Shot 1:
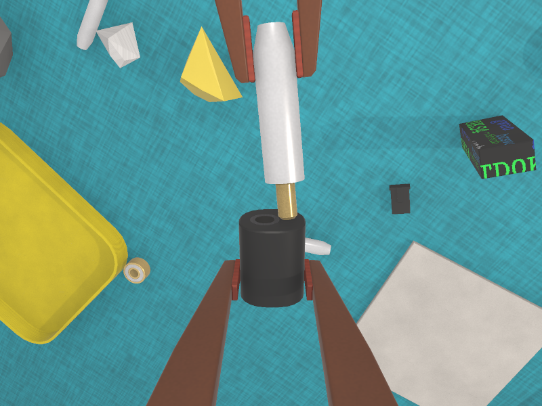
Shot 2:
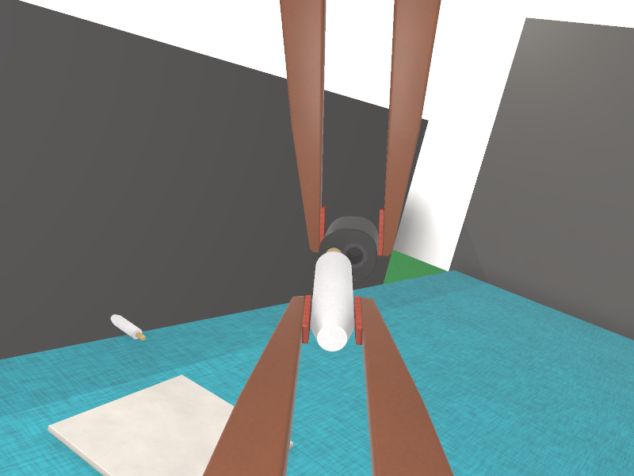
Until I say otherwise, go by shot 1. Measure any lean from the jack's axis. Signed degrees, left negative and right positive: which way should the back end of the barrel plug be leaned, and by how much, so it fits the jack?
+5.3°

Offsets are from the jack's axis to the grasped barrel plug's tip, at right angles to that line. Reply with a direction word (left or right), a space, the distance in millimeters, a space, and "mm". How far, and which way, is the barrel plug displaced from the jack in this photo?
right 7 mm

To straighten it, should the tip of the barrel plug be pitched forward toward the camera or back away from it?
The tip should be pitched back away from the camera.

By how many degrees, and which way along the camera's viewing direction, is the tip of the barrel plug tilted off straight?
8.2° toward the camera

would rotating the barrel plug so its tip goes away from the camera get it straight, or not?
yes
